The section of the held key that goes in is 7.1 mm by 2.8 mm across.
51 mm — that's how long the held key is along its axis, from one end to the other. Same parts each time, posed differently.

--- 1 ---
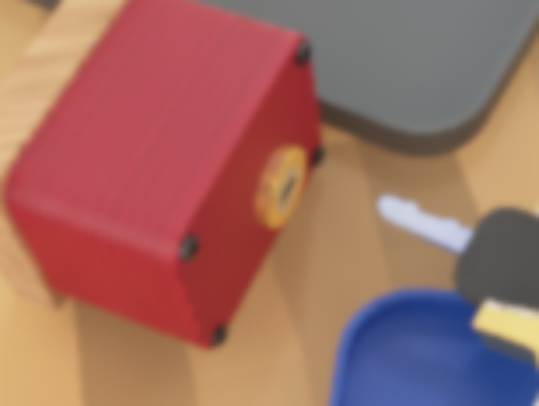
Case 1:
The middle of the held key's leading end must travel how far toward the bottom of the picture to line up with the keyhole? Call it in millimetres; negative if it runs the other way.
4
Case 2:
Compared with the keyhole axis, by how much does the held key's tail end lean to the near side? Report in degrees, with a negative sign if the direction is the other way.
2

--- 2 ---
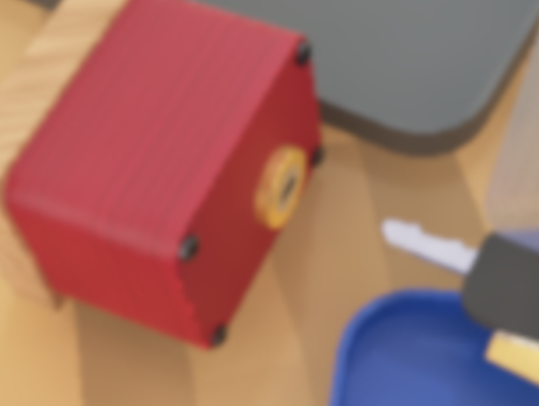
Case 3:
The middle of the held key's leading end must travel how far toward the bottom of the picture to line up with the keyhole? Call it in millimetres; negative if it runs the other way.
-1
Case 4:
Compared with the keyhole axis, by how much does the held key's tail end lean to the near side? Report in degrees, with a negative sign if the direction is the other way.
0

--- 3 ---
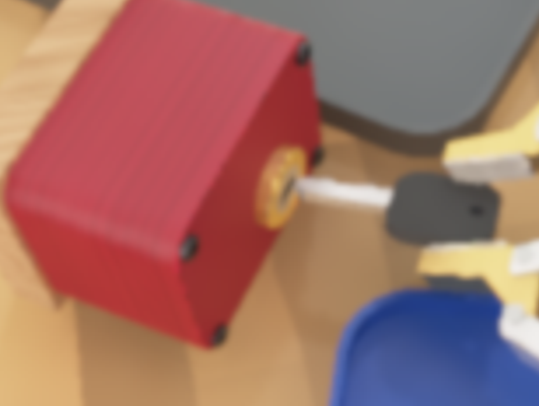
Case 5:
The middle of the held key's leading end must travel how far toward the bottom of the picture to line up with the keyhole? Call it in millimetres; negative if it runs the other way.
2
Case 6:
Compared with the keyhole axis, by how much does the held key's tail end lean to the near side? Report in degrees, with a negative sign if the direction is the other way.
-6

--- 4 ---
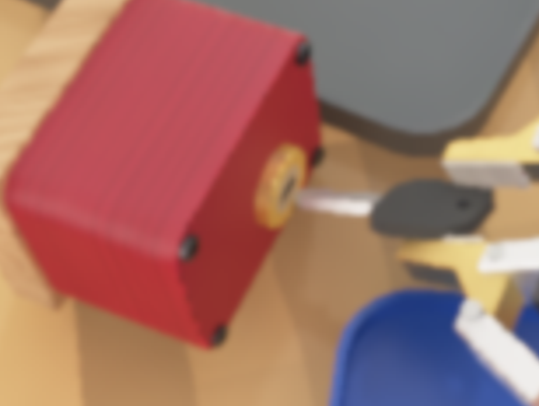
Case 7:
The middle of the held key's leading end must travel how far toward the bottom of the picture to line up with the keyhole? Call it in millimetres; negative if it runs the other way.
-1
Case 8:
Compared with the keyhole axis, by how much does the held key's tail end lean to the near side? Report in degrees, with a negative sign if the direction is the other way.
12

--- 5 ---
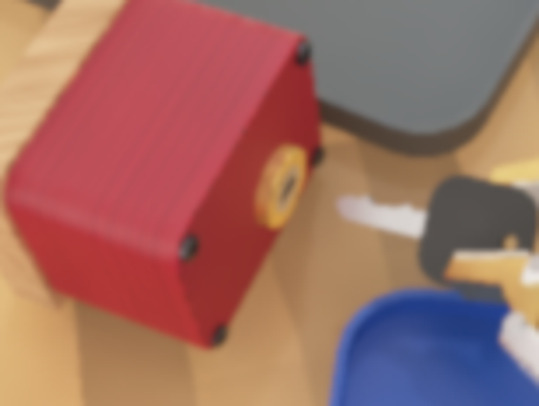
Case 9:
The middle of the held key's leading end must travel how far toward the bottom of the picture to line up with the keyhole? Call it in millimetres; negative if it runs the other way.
1
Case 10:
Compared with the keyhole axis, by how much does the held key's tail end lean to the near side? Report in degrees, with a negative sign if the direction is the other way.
9

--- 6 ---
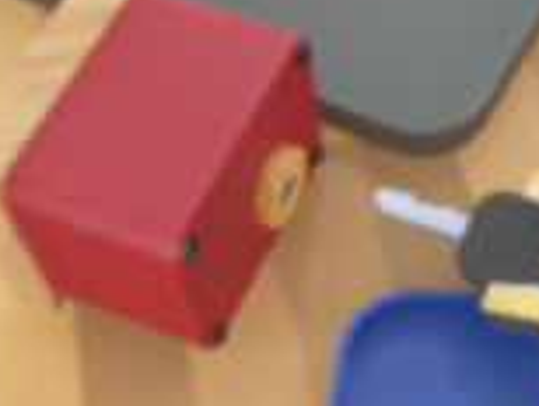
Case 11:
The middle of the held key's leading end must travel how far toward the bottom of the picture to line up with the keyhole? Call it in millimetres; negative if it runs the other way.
6
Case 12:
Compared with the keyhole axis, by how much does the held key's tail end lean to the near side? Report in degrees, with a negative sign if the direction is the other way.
-2

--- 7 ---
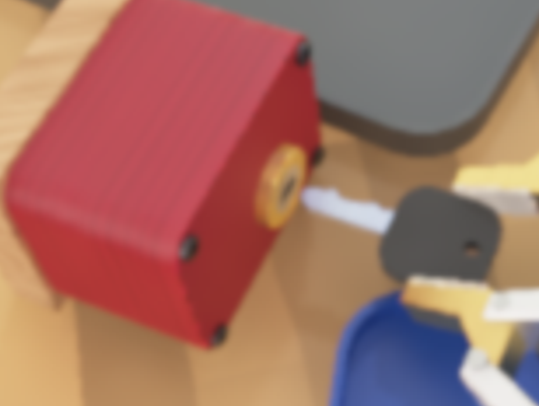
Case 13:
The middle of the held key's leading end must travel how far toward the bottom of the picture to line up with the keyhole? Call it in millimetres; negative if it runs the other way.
0
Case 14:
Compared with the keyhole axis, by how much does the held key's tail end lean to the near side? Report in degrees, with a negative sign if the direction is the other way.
0

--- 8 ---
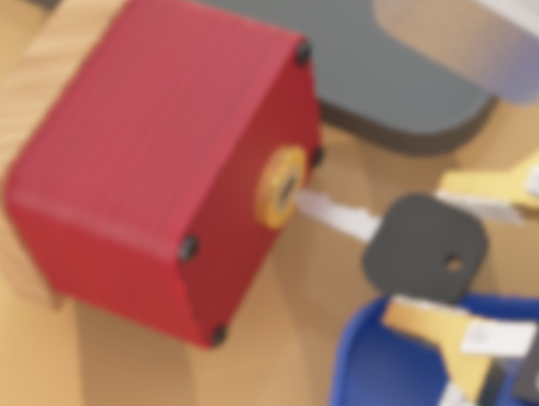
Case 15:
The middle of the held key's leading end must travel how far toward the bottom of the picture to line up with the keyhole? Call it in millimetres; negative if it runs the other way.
-1
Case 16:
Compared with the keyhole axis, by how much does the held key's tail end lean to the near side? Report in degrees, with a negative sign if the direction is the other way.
7
